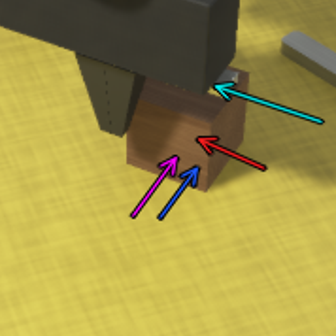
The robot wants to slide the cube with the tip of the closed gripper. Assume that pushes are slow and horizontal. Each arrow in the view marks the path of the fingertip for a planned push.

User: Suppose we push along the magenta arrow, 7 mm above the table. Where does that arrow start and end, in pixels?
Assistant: From (133, 215) to (175, 158)

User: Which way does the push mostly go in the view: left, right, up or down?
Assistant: up

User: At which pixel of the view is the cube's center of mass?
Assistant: (187, 118)

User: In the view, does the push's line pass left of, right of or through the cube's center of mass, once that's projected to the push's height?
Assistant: Through it

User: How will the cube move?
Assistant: It slides along with almost no turn.
